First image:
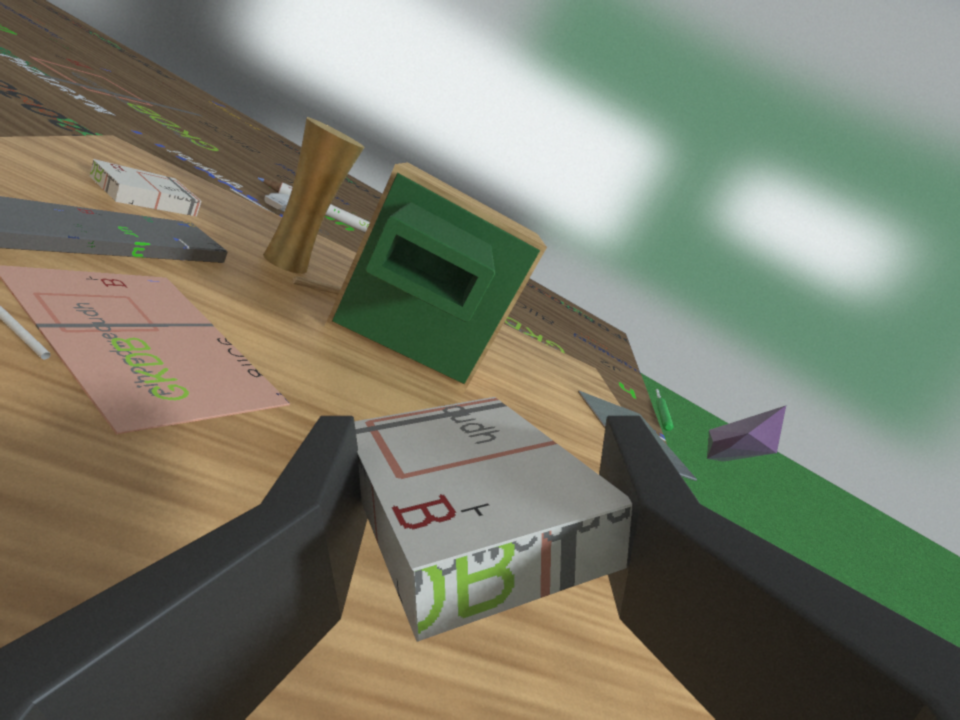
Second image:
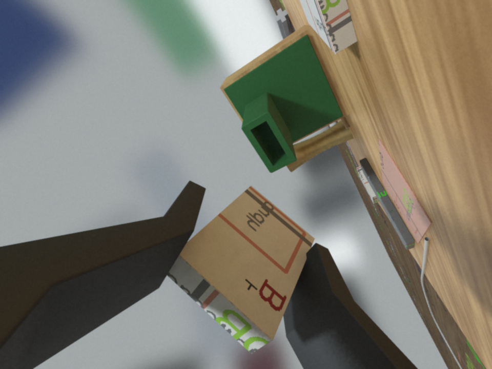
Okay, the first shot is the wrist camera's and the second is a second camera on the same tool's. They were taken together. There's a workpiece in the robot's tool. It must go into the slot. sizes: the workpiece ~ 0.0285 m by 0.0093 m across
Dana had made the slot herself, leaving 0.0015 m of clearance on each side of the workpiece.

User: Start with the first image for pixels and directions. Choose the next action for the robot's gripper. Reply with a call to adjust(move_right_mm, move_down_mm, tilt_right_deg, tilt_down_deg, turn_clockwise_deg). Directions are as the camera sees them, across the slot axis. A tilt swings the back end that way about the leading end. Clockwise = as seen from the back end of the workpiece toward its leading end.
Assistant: adjust(-6.8, -9.7, -23, 5, 28)

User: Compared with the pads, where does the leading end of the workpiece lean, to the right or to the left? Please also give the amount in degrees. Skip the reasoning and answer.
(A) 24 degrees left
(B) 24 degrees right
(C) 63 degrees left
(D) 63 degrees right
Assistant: A
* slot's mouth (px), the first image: [430, 271]
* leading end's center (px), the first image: [424, 432]
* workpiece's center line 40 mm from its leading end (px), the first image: [530, 563]
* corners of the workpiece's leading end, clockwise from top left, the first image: [343, 422], [494, 396], [494, 440], [348, 471]
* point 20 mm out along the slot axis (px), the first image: [424, 285]
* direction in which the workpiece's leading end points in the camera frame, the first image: [-0.40, -0.26, 0.88]
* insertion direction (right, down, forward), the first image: [0.00, -0.37, 0.93]
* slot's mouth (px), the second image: [269, 144]
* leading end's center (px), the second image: [275, 219]
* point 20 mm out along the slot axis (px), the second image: [270, 157]
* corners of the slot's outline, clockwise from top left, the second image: [250, 130], [266, 120], [288, 158], [273, 166]
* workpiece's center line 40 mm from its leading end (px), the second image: [216, 301]
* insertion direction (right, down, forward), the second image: [0.05, -0.53, 0.85]
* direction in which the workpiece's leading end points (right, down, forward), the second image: [0.44, -0.37, 0.82]
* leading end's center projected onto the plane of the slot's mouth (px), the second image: [269, 127]
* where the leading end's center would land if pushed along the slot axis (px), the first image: [450, 298]

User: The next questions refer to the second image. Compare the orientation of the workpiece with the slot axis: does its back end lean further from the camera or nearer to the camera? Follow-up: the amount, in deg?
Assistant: nearer, 10 degrees

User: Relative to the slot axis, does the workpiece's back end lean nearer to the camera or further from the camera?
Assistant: nearer

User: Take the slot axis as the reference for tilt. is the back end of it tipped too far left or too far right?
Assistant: left

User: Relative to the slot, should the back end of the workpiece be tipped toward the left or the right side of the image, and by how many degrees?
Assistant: Toward the right side, 22 degrees
